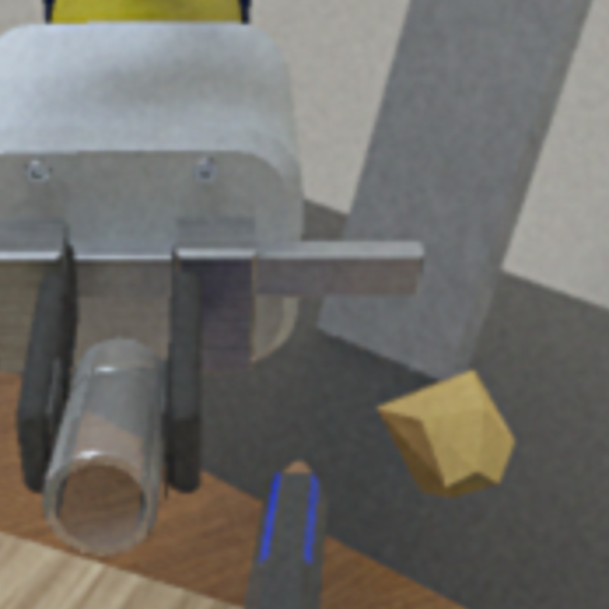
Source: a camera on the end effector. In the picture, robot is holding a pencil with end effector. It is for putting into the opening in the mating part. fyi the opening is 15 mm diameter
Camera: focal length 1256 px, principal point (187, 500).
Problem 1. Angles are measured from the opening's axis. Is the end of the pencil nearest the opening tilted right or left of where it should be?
right
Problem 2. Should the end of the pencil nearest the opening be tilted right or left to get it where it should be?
left
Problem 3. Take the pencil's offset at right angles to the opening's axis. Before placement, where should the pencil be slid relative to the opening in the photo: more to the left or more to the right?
It should be slid more to the left.
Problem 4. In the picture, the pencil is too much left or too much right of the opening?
Too much right
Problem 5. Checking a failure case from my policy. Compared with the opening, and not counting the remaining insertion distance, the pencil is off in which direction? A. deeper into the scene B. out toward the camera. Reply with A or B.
B
